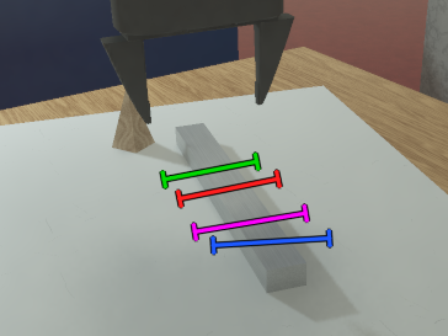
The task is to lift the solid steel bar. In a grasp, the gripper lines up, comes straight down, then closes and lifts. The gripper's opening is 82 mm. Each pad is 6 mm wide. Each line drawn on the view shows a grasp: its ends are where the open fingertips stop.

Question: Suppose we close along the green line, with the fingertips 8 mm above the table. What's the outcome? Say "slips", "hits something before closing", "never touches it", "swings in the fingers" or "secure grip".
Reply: swings in the fingers
